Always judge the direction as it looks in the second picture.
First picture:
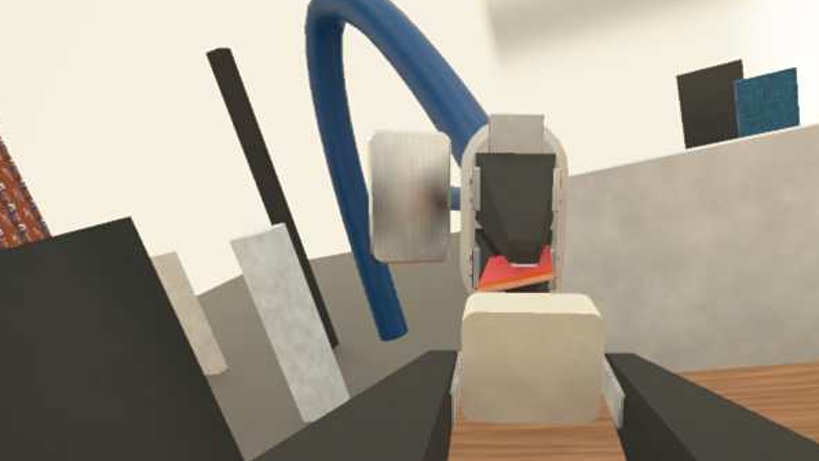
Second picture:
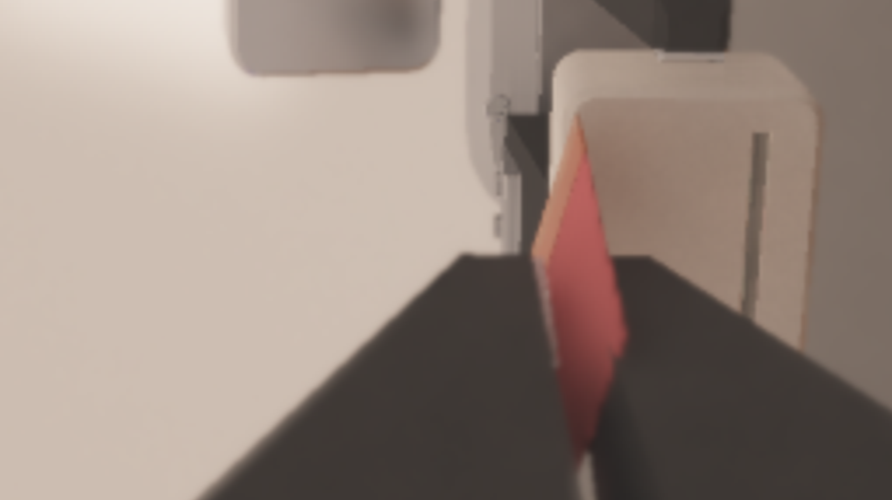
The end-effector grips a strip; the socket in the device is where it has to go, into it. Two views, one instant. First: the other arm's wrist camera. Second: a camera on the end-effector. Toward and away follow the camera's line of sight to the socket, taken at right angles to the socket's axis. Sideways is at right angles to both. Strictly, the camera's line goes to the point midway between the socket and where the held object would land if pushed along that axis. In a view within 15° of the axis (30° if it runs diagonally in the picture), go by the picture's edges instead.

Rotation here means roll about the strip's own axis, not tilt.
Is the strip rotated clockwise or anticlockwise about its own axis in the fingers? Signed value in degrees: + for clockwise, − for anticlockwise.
+14
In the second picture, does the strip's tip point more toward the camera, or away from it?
Away
